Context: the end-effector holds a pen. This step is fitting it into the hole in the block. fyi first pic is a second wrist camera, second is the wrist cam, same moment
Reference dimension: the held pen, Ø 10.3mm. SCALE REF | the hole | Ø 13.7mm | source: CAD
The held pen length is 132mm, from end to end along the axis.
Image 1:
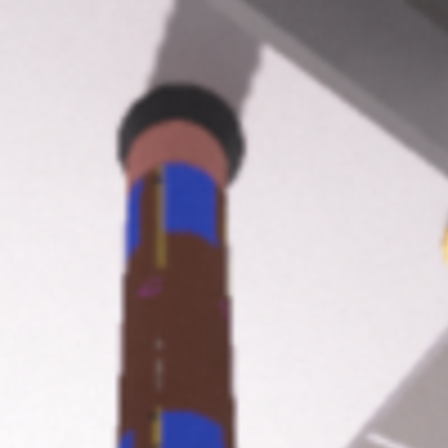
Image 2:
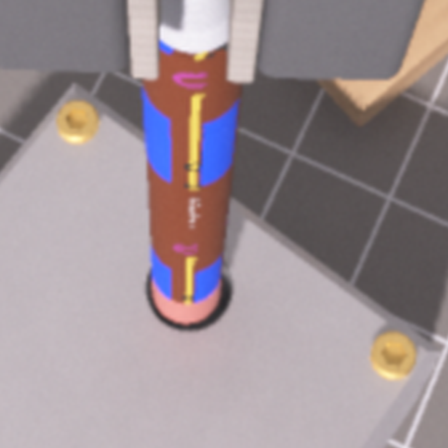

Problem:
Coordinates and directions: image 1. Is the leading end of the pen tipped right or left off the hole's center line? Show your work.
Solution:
Leading end at (176, 166)
50 mm back along its center line: (176, 365)
If it were straight, that would be at (148, 368)
The difference has a component of 26.9 px right
At about 11.31 px/mm, that's 26.9 / 11.31 = 2.4 mm
Its rear end leans asin(2.4 / 50) = 3° that way, so its leading end points left
=> Left
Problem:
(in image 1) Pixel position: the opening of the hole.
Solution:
(180, 146)
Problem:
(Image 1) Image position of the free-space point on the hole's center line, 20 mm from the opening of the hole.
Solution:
(171, 217)
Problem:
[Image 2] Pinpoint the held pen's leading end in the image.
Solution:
(186, 290)
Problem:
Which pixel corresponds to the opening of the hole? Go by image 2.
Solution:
(189, 287)
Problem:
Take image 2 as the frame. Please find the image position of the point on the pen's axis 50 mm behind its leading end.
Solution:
(189, 195)
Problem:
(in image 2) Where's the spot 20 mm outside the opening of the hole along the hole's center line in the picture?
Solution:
(183, 254)
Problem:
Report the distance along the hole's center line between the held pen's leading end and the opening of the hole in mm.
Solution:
2.9 mm
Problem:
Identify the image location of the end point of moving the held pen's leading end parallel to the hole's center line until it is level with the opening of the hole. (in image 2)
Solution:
(187, 294)
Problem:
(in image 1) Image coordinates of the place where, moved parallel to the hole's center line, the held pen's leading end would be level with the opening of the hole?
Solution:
(177, 156)
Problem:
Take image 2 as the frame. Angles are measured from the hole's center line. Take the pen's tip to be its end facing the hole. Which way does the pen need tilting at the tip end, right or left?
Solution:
Right
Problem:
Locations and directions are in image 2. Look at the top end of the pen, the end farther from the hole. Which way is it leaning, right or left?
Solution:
Right
